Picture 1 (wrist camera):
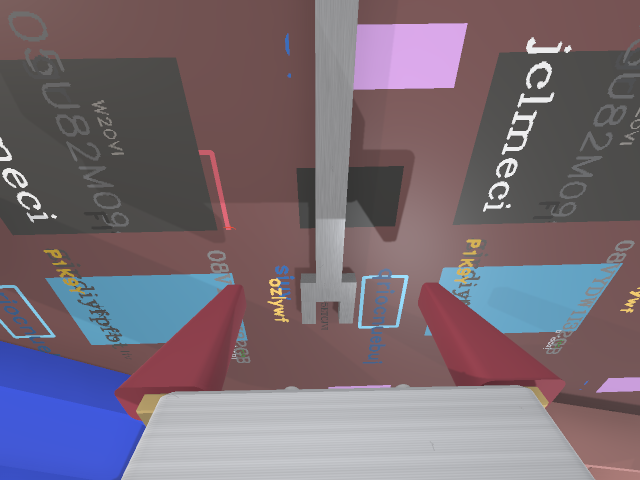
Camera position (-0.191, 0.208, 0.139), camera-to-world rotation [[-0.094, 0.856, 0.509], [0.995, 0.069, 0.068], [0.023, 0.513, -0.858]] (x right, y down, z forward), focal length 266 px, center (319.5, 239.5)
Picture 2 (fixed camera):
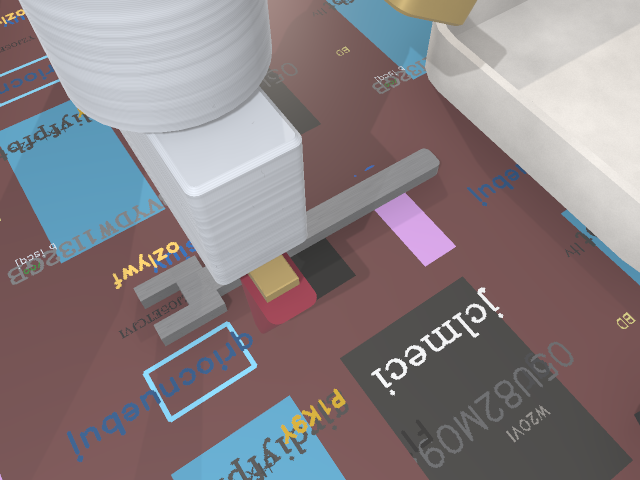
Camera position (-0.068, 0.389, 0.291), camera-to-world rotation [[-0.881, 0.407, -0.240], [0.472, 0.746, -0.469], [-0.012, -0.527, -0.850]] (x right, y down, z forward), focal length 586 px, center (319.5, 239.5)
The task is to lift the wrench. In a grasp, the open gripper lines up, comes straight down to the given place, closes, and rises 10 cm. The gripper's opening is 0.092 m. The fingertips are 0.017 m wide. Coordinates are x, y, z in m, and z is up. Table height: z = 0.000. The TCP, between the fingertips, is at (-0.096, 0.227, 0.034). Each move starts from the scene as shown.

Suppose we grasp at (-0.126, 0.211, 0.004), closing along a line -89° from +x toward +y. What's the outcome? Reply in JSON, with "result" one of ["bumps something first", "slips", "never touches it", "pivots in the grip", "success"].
{"result": "success"}

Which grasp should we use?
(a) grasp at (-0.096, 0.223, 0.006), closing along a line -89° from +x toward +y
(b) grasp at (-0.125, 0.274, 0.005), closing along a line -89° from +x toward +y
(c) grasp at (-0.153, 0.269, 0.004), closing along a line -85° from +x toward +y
(a)

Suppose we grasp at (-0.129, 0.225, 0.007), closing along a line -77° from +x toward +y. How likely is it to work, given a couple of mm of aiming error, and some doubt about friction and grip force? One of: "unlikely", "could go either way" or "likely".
could go either way

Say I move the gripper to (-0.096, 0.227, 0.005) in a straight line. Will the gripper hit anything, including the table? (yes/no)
no

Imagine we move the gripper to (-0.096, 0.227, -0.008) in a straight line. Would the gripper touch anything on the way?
Yes.

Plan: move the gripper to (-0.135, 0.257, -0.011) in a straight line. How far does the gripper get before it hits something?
About 0.052 m
